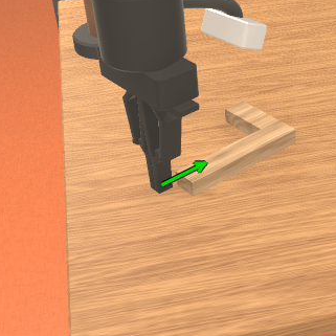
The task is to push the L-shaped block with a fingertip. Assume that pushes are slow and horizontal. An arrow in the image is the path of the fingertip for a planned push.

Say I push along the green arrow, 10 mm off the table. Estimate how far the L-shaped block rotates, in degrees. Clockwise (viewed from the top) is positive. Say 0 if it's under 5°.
0

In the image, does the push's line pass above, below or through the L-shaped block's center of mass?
Through it

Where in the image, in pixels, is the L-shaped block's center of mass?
(242, 145)

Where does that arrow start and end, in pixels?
From (162, 184) to (204, 163)
